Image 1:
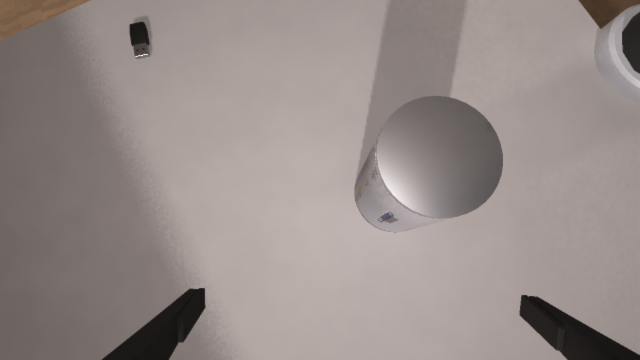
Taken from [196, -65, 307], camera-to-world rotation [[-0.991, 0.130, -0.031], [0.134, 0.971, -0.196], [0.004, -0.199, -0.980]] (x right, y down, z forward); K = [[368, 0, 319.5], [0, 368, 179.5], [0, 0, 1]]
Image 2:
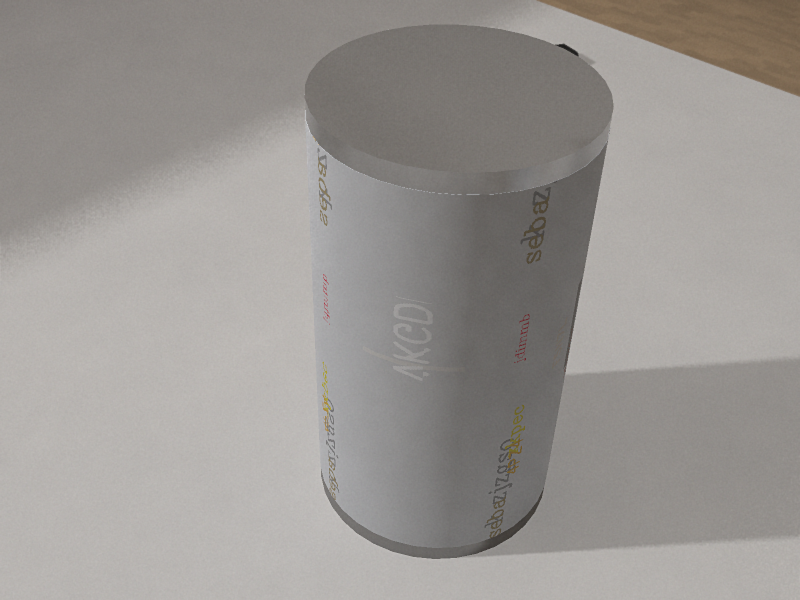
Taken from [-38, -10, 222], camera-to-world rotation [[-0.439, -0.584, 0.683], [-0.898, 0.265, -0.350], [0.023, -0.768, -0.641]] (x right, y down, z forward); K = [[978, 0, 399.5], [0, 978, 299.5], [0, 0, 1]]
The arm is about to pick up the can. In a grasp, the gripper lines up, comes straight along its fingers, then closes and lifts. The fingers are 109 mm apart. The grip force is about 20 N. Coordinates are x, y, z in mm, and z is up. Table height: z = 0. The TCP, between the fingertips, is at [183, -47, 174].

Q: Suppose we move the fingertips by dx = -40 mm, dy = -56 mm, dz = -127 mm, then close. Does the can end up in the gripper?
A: Yes.

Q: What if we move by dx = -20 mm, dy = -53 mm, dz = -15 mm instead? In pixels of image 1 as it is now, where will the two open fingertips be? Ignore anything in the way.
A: [254, 155] and [515, 161]
